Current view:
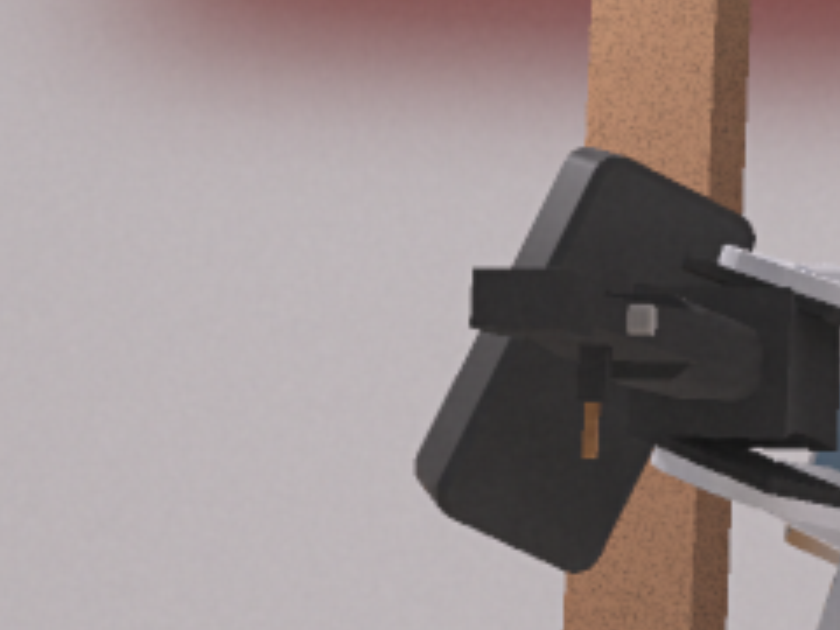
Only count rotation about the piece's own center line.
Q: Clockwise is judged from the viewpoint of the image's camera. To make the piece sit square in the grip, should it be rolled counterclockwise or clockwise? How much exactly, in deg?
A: clockwise, 18 degrees

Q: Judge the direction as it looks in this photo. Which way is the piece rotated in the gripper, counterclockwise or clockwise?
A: counterclockwise
